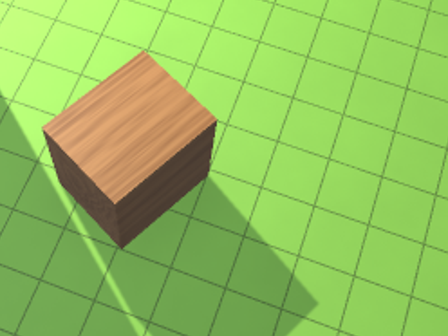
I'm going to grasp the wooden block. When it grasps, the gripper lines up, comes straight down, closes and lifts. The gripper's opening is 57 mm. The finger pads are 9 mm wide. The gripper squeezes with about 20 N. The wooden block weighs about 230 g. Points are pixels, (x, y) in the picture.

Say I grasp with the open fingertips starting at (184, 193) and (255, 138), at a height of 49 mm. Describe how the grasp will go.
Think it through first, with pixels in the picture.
Way in: clear.
Between the pads: nothing. They close 8 mm to the side of it.
Answer: The fingers miss it, and close on air.
